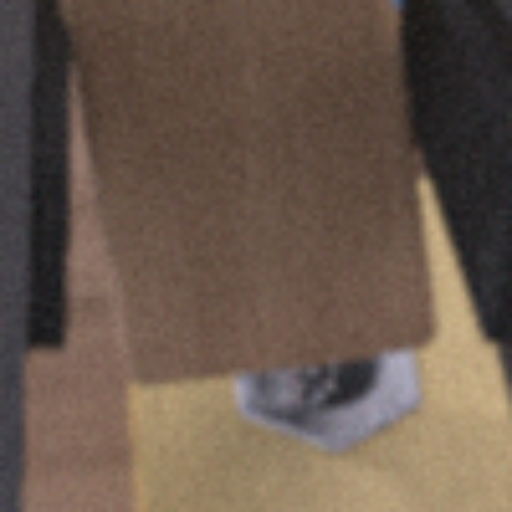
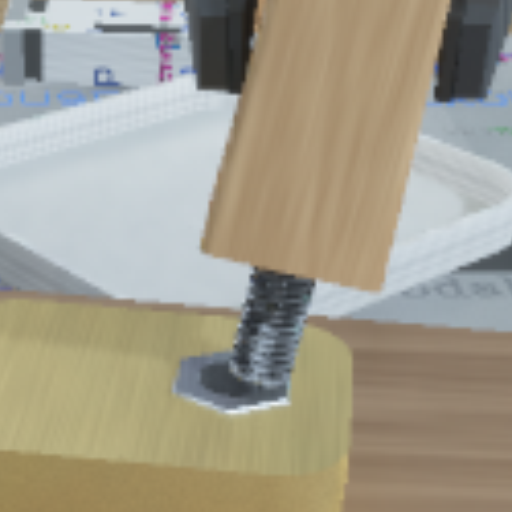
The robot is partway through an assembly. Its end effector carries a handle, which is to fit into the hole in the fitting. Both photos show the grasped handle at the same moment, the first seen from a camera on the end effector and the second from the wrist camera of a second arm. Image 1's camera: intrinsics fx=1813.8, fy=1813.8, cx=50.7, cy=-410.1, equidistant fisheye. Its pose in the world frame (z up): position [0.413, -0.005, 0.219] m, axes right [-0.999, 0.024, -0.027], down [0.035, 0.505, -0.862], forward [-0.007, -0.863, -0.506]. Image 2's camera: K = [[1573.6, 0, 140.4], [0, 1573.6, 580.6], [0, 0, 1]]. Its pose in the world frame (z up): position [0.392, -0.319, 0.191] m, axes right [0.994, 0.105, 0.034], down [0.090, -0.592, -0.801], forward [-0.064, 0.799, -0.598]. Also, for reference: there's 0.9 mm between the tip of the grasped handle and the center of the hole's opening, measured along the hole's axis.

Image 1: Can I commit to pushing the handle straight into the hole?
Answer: Not yet. Swing the handle's back end 8° to the right and 5° further from the camera, pivoting on its lower end. Move the handle 3.6 mm to the right and 1.8 mm further from the camera. Then slide it straight in.

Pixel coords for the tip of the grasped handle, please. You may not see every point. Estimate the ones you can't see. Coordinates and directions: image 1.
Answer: (288, 370)

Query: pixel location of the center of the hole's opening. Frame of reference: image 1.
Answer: (327, 364)

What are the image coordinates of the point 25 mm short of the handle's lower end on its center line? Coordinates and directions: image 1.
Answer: (266, 222)

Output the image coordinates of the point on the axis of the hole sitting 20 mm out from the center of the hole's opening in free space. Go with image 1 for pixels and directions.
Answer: (345, 236)

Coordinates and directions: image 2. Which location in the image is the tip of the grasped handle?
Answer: (259, 372)

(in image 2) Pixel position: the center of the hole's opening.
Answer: (232, 378)

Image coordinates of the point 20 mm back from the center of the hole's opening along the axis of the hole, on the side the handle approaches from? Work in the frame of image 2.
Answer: (242, 258)

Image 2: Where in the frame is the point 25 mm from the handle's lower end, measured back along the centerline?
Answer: (298, 219)

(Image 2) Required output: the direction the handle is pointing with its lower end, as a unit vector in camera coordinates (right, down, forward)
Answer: [-0.19, 0.81, 0.56]

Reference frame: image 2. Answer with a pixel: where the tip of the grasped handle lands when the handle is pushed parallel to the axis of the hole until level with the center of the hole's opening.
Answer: (258, 377)

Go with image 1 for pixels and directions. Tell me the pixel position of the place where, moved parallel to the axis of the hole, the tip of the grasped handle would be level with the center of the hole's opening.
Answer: (287, 375)
